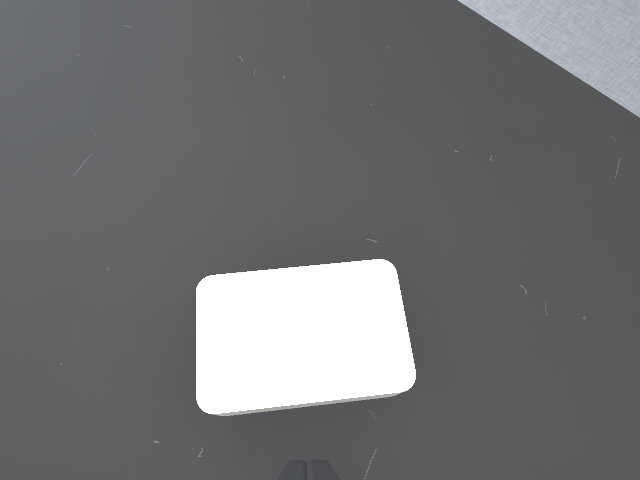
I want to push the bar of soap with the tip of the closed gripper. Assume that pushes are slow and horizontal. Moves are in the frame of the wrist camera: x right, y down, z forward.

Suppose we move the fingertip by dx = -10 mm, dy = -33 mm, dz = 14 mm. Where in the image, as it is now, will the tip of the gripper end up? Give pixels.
[284, 373]

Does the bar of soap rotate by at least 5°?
Yes.

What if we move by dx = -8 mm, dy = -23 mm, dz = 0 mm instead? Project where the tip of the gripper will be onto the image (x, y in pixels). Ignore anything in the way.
[286, 412]
